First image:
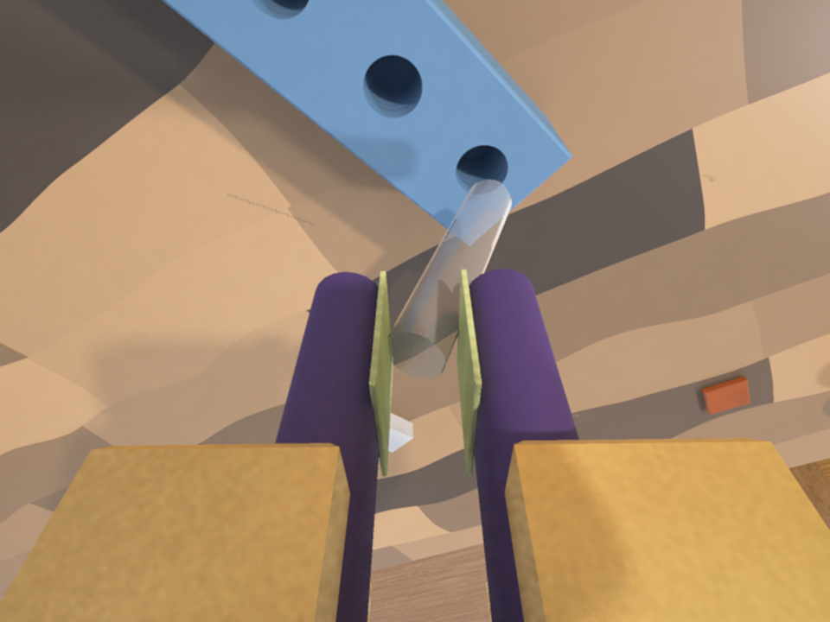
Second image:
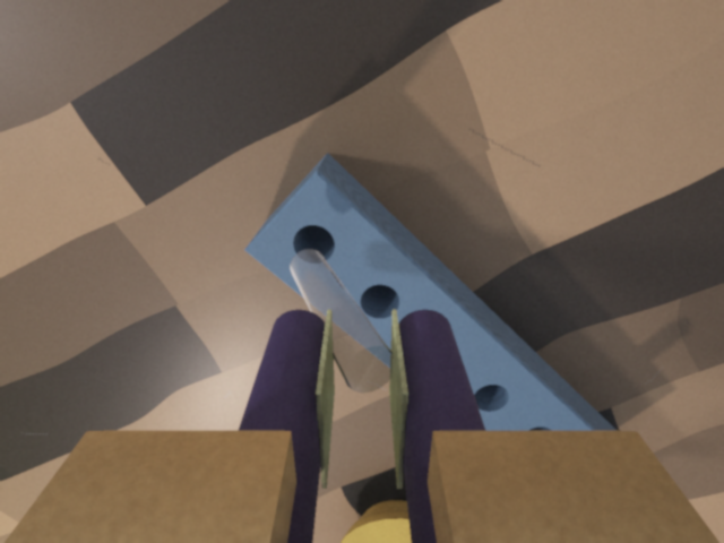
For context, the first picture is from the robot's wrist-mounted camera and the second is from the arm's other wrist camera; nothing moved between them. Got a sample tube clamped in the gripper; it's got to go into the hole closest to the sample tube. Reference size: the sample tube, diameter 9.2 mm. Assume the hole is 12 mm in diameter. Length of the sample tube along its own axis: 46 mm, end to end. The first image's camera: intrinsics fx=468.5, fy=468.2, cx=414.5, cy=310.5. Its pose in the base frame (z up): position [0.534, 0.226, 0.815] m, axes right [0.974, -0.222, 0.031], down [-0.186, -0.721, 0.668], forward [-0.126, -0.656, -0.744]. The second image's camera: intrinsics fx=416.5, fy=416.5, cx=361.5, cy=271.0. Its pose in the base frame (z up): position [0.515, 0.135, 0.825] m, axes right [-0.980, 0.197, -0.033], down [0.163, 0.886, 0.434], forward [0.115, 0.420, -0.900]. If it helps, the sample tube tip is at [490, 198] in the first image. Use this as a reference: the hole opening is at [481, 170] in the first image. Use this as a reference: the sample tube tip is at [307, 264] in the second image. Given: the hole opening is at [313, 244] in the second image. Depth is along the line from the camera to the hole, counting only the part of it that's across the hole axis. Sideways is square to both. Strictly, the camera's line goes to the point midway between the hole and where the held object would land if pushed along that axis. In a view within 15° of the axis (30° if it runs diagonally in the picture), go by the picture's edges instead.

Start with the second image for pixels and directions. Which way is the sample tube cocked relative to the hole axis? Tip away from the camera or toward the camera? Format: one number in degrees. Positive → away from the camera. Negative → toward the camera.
9
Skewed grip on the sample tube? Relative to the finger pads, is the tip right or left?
Left
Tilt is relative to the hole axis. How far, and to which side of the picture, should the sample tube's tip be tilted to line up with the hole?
20° to the right
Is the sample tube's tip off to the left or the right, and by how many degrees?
The left, 20°
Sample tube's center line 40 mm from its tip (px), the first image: [427, 328]
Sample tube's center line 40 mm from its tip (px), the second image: [359, 350]
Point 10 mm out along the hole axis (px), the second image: [308, 259]
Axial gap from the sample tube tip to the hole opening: 13.1 mm
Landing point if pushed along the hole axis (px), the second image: [314, 245]
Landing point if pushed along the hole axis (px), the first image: [481, 170]
